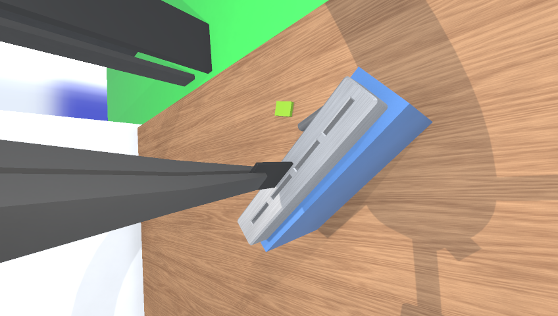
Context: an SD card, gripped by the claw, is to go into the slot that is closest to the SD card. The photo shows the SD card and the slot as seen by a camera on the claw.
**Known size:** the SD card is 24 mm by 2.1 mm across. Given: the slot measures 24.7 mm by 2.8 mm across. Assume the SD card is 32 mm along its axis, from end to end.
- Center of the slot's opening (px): (280, 187)
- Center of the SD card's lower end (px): (283, 175)
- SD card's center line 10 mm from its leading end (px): (273, 175)
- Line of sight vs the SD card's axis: 41°
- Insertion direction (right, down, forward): [0.67, 0.00, 0.75]
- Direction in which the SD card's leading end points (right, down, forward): [0.67, 0.00, 0.75]
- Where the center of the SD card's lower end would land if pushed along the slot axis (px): (284, 174)
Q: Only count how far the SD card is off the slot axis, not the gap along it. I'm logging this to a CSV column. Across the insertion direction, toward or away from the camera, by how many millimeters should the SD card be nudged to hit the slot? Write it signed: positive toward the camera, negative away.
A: -5.2
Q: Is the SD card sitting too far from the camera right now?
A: No
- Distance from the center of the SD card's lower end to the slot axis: 9.8 mm
